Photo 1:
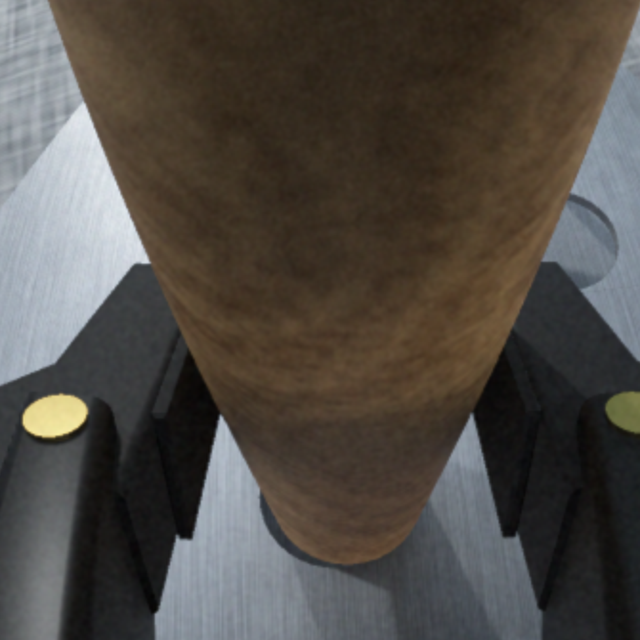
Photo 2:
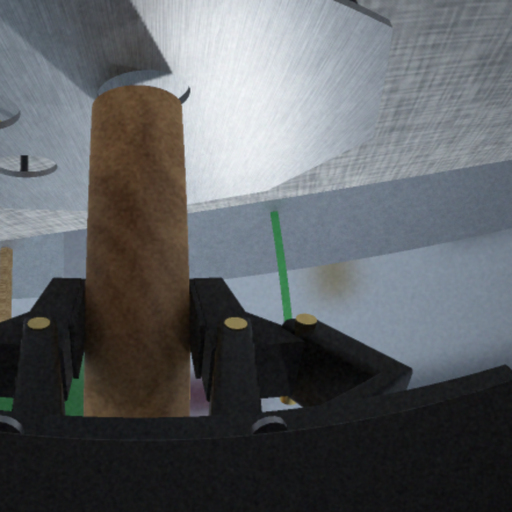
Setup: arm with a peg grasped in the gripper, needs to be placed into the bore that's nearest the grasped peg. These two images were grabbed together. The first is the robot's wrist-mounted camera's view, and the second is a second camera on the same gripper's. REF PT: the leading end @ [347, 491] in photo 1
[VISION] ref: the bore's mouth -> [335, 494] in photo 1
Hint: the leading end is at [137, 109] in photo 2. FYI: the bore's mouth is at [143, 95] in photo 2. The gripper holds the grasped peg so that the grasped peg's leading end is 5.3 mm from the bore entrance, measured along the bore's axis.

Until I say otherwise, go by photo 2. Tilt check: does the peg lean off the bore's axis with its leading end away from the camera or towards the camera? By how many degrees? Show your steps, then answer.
If it were straight, the peg would be seen about 63° from end-on
It's seen about 60° from end-on
Its back end leans 63 - 60 = 3° towards the camera, so its leading end points away from the camera
Answer: Away, 3 deg

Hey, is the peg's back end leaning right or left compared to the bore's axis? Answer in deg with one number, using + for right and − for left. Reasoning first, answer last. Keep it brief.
Leading end at [137, 109]
50 mm back along its center line: [137, 283]
If it were straight, that would be at [148, 284]
The difference has a component of 10.3 px left
At about 3.9 px/mm, that's 10.3 / 3.9 = 2.6 mm
Its back end leans asin(2.6 / 50) = 3° that way, so its leading end points right
Answer: -3

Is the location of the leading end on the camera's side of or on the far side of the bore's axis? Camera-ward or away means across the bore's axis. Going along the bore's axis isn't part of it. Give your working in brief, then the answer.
Photo 2: leading end at [137, 109], bore at [143, 95]
Photo 1: leading end at [347, 491], bore at [335, 494]
Let g be the gap along the axis, d the offset away from photo 2's camera, and s the offset to the right in photo 2
s ≈ -2.3 mm
In photo 2 it looks 4.1 mm out along the axis: 0.87 g + 0.49 d + 0.01 s = 4.1
In photo 1 it looks 0.0 mm out along the axis: 0.27 g + 0.94 d + 0.21 s = 0.0
Solving: g = 5.3 mm, d = -1.0 mm
Answer: Camera's side

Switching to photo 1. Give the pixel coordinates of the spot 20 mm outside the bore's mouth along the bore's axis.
[326, 461]

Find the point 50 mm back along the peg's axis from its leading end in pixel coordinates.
[346, 391]

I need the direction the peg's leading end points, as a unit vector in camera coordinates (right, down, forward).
[-0.01, 0.62, 0.78]

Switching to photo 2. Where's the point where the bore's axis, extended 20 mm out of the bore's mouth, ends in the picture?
[148, 157]

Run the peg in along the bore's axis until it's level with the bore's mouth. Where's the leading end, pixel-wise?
[135, 94]

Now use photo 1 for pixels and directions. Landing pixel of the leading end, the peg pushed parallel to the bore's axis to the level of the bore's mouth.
[348, 498]
